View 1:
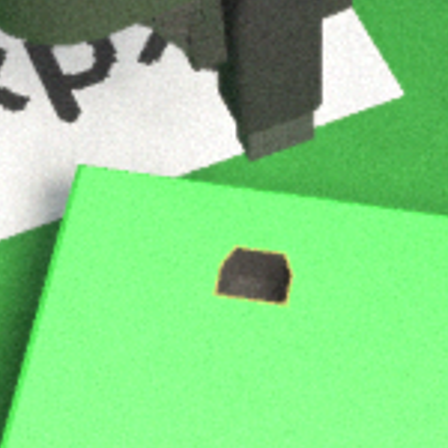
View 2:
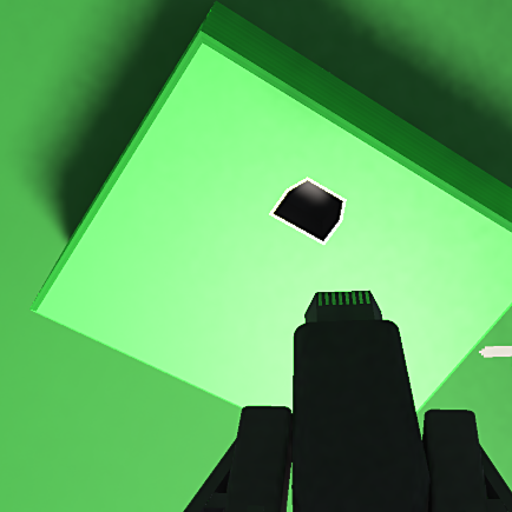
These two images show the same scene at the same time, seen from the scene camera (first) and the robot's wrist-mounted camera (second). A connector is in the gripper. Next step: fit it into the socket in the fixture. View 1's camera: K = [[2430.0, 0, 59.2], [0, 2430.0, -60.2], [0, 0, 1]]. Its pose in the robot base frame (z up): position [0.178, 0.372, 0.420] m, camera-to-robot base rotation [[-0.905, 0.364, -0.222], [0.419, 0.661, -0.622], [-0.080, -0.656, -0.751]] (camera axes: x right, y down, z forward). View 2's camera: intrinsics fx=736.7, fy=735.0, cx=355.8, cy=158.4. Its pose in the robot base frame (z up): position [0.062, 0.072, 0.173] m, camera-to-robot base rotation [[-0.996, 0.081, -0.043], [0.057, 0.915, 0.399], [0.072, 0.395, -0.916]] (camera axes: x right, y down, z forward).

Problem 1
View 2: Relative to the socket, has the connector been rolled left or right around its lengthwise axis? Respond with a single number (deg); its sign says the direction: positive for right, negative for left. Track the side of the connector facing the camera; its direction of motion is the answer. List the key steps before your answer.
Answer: Across its tip, its midline runs from [304, 317] to [381, 315]
Matched to the socket, that would run from [310, 299] to [374, 333]
So it's rolled about 34° left
=> -34

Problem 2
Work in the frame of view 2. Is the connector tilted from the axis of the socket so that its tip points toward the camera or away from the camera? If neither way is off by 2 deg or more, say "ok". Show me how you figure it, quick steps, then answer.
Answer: If it were straight, the connector would be seen about 36° from end-on
It's seen about 36° from end-on
Its rear end leans 36 - 36 = 0°
=> ok

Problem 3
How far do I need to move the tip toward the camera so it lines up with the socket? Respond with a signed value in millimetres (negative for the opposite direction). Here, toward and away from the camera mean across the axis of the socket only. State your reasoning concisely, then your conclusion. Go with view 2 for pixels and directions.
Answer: View 2: tip at [343, 316], socket at [311, 209]
View 1: tip at [270, 130], socket at [255, 274]
Let g be the gap along the axis, d the offset away from view 2's camera, and s the offset to the right in view 2
s ≈ 4.5 mm
In view 2 it looks 17.8 mm out along the axis: 0.46 g + 0.89 d - 0.03 s = 17.8
In view 1 it looks 25.3 mm out along the axis: 0.55 g - 0.76 d + 0.36 s = 25.3
Solving: g = 41.4 mm, d = -1.2 mm
=> -1.2

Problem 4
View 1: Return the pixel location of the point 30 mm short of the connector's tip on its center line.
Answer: [267, 22]

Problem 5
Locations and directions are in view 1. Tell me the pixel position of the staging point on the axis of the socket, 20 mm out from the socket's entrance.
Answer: [253, 214]

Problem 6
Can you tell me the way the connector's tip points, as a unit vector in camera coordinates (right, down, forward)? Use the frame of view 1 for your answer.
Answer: [0.08, 0.66, 0.75]

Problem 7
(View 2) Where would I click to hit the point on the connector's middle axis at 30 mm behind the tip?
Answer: [356, 456]

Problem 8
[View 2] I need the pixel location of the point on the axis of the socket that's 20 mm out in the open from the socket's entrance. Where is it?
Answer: [313, 257]

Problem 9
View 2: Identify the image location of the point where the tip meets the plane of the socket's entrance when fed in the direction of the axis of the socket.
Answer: [332, 202]

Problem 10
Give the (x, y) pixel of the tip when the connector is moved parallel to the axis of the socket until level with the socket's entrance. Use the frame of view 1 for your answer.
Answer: [273, 260]

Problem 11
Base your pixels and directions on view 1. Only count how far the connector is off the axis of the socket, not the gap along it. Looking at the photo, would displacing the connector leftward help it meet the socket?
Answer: Yes

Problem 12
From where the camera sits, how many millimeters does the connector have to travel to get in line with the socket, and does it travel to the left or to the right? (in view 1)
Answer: 3.5 mm, to the left
